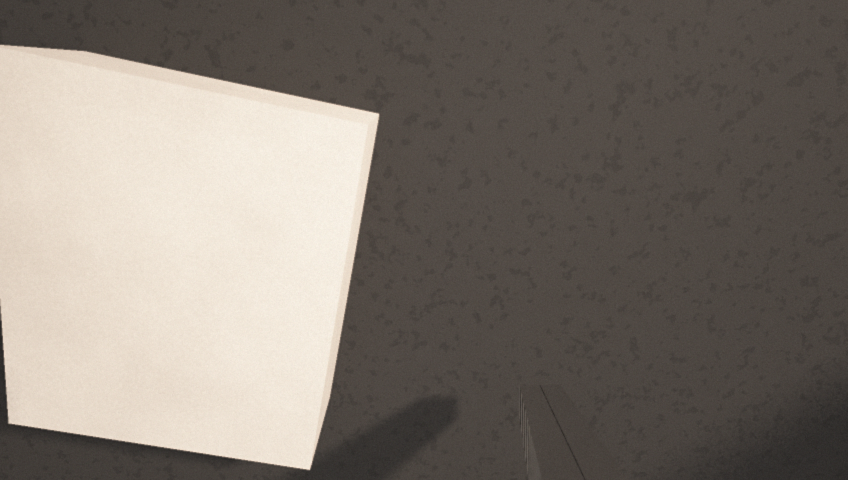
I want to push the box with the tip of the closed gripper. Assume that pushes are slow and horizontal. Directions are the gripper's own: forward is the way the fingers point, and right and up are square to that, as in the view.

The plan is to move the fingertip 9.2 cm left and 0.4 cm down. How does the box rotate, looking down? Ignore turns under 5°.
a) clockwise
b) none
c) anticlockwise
a

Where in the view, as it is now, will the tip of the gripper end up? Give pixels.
(190, 423)
